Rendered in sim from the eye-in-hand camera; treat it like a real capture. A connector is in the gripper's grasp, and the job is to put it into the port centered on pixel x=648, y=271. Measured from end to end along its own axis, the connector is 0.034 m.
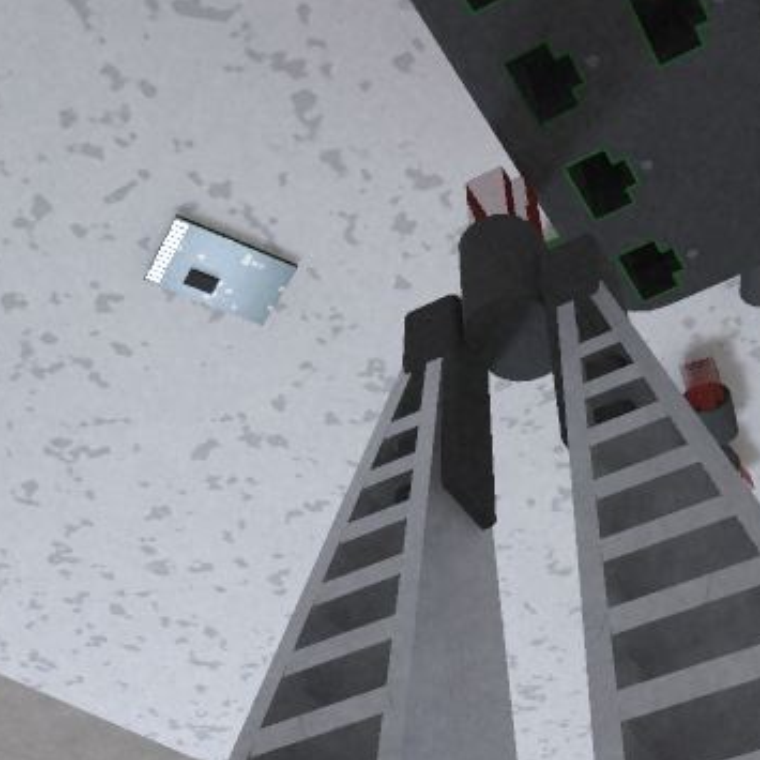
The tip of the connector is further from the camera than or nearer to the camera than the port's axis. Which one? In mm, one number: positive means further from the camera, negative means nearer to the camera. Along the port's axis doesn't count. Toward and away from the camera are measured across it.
-23.5

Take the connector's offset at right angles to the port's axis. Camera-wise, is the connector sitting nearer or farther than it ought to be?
nearer
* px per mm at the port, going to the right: 5.5
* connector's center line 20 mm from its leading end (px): (509, 276)
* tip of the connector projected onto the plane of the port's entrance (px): (499, 191)

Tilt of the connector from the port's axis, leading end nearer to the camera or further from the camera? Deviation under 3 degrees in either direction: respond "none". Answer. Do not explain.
none

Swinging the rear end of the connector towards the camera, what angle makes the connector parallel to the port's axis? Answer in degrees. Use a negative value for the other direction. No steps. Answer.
1
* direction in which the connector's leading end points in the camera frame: [-0.10, -0.62, 0.78]
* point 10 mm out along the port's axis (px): (658, 307)
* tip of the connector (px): (500, 198)
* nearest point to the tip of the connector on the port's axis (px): (650, 278)
